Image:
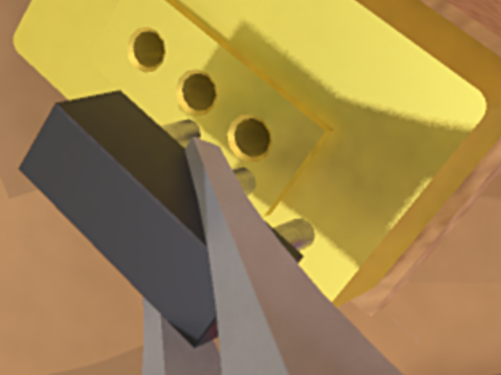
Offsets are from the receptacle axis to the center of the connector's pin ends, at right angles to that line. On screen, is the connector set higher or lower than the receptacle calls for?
lower

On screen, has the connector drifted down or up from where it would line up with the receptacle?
Down

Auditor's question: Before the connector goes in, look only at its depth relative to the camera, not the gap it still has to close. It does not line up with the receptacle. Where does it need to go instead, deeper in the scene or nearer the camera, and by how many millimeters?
Deeper in the scene, 7.2 mm

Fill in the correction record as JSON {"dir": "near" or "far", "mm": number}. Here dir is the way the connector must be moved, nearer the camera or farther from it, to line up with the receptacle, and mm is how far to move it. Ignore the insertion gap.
{"dir": "far", "mm": 7.2}

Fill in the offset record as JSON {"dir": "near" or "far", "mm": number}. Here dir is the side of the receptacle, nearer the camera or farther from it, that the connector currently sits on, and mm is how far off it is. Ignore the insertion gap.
{"dir": "near", "mm": 7.2}
